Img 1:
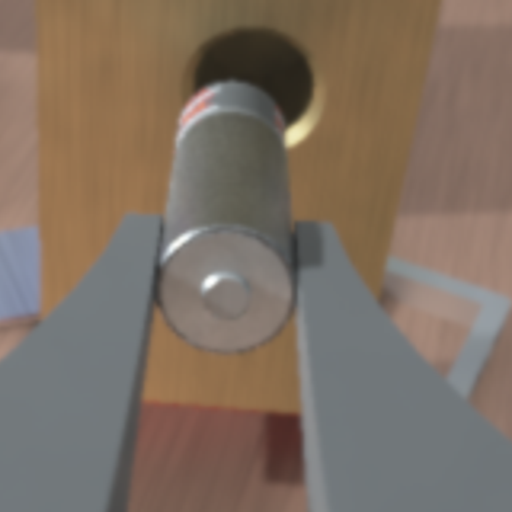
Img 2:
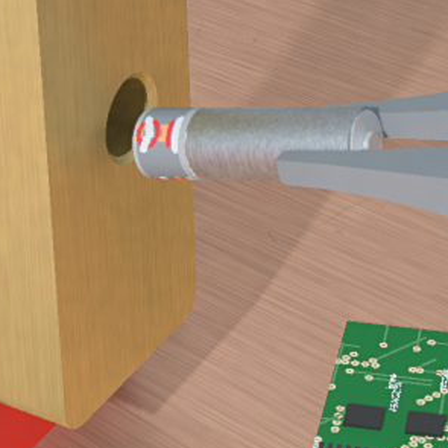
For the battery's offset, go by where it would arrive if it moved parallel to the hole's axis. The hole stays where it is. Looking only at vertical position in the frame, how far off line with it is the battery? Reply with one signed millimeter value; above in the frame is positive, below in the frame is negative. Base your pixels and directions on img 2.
-3.8 mm

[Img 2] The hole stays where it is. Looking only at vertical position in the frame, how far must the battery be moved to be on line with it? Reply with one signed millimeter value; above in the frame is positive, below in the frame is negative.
+3.8 mm

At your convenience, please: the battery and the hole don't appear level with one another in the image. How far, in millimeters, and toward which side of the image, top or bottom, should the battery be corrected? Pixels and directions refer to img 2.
Toward the top, 3.8 mm

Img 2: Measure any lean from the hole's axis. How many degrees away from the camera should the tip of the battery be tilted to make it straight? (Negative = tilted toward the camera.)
-7.7°

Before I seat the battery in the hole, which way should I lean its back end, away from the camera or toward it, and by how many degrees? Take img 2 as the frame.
Away from the camera, by 7.7 degrees.

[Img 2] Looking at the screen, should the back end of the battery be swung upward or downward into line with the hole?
downward

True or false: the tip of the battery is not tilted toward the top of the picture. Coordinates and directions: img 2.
True

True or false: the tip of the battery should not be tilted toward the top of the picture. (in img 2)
False
